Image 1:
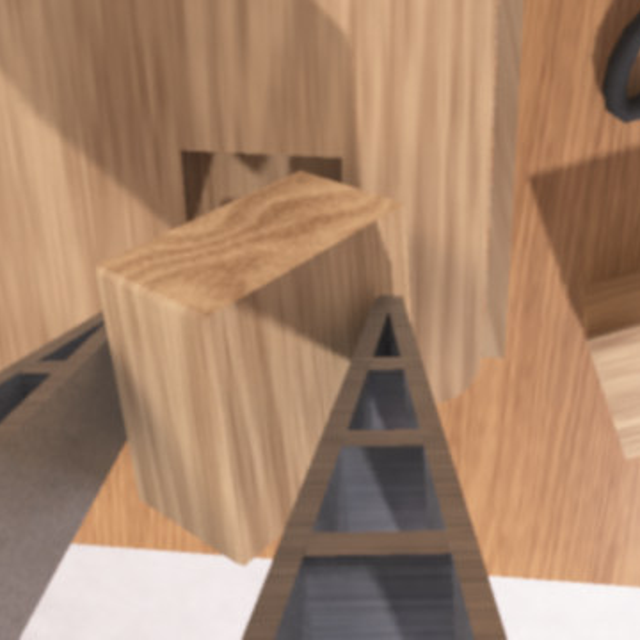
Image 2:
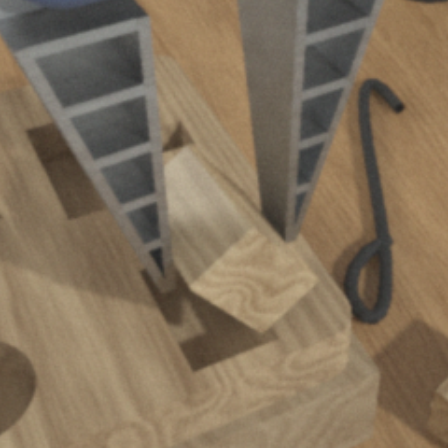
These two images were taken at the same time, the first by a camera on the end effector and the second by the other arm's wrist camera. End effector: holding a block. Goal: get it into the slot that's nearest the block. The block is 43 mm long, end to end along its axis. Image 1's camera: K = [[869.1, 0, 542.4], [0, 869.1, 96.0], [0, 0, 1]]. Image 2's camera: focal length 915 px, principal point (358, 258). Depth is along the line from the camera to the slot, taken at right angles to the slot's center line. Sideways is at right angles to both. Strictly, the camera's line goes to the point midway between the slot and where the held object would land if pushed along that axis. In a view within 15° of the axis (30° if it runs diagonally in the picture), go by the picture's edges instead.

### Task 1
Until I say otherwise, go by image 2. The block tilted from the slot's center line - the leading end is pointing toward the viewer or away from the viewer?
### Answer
away
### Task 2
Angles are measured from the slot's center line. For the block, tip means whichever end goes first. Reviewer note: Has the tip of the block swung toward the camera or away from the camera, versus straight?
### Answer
The tip has swung 15° away from the camera.
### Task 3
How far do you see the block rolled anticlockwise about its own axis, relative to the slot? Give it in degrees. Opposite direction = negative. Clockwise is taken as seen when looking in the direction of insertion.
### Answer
+3
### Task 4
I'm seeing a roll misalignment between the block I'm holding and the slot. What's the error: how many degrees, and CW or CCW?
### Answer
3° CCW
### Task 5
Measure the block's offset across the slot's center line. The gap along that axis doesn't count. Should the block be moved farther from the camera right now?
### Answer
No
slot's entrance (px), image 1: (267, 267)
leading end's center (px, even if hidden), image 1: (361, 291)
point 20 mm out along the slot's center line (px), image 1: (236, 325)
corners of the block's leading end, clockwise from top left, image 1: (306, 174), (404, 204), (415, 407), (324, 365)
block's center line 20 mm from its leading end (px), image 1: (281, 344)
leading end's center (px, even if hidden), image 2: (259, 264)
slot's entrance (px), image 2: (207, 303)
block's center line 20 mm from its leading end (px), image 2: (228, 242)
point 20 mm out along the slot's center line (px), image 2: (203, 264)
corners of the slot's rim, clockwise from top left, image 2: (138, 270), (219, 243), (279, 338), (193, 372)
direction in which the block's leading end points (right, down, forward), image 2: [0.42, 0.38, 0.82]
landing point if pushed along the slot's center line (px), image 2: (260, 282)
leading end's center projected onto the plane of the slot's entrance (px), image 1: (369, 267)
